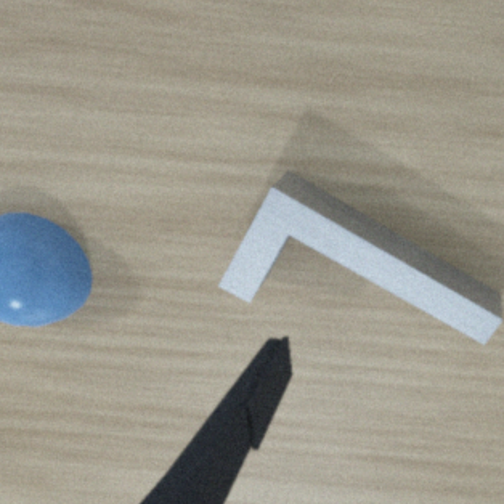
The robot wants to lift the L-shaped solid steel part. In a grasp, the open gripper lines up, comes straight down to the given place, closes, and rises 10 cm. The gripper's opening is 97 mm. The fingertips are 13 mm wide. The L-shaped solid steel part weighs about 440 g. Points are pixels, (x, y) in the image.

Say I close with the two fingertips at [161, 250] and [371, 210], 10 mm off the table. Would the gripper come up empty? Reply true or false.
true
